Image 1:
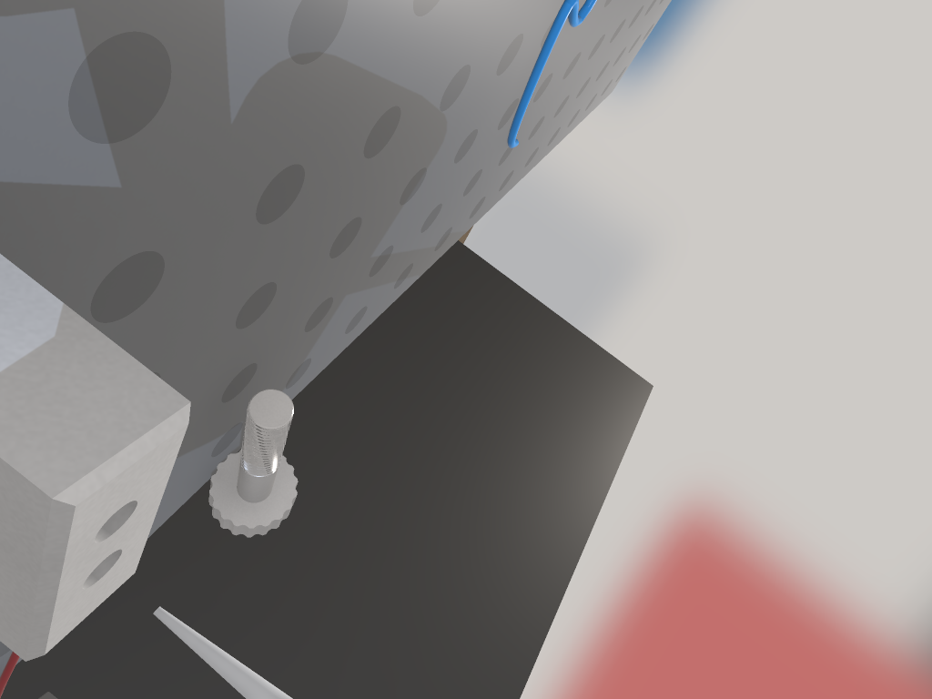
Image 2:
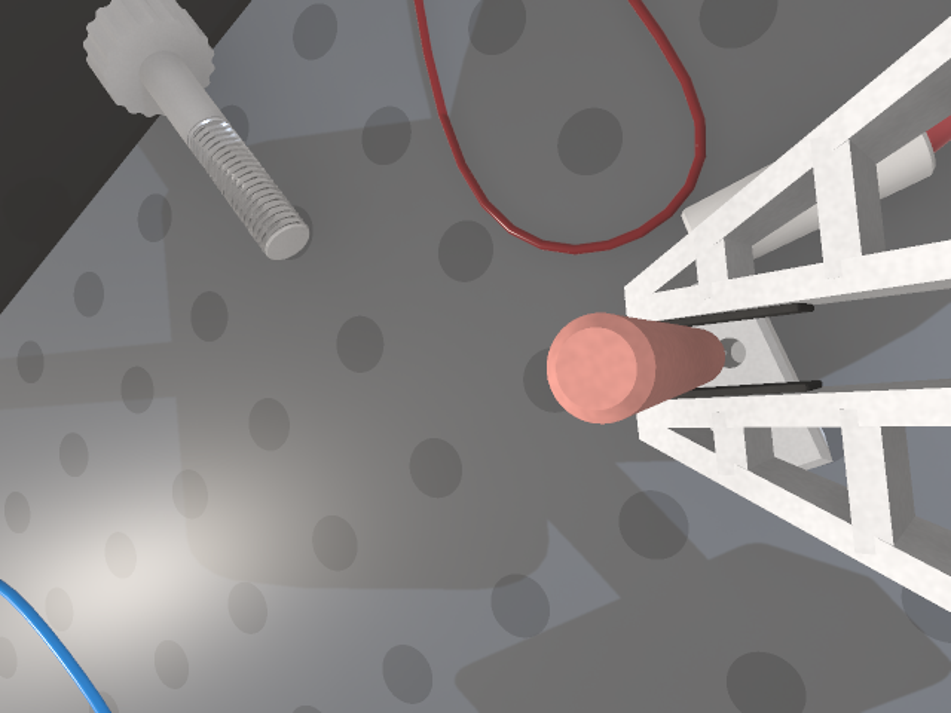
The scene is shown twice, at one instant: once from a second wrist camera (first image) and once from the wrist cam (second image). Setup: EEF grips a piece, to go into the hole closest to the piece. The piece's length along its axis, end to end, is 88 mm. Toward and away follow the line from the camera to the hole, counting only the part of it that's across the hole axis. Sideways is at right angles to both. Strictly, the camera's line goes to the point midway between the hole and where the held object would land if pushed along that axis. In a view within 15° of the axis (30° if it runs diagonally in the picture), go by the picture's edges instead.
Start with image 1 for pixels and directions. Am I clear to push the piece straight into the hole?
Yes. It's lined up and straight, so slide it straight in.

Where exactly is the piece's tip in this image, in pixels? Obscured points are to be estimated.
x=156, y=610

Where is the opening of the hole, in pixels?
x=102, y=568

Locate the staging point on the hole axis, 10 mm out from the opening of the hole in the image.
x=163, y=617

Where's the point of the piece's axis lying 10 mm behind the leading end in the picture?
x=217, y=658

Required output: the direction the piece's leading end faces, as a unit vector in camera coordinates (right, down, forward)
[-0.80, -0.60, 0.05]

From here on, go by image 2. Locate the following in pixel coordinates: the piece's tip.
x=723, y=353

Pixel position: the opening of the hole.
x=729, y=352

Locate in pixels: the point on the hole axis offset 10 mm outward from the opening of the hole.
x=724, y=353

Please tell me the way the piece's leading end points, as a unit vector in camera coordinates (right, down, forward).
[0.42, -0.02, 0.91]

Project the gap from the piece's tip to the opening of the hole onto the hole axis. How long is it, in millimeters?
9 mm

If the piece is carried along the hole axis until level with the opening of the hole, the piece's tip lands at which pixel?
x=728, y=352

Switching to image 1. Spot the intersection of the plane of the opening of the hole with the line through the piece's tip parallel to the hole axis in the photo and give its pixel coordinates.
x=104, y=568
